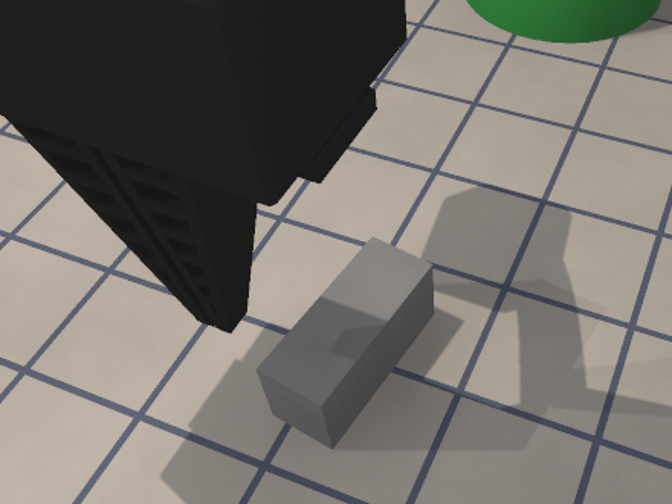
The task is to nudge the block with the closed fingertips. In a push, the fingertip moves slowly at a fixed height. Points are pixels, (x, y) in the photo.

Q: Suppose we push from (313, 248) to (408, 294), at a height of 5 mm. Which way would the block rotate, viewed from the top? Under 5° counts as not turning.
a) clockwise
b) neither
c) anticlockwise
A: a

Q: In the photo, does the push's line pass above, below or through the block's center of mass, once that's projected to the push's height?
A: Above it

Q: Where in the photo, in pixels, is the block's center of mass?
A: (353, 339)

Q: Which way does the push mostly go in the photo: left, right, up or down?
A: right
